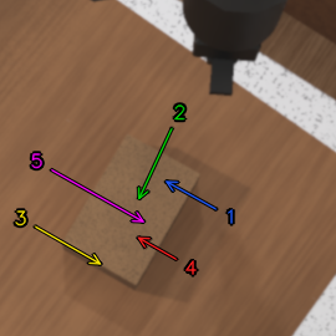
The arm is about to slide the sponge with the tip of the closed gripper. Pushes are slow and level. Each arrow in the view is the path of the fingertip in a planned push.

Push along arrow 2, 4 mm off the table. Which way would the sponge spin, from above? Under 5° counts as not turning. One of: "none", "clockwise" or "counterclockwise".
none
